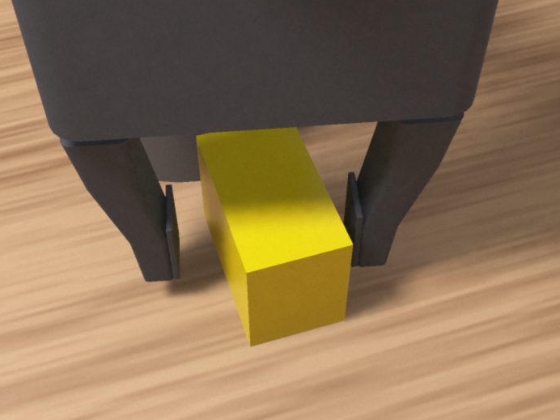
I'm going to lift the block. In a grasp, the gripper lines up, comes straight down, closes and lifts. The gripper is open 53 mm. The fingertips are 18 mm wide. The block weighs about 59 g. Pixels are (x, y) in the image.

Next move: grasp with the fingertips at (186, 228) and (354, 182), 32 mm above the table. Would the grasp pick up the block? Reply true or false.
true
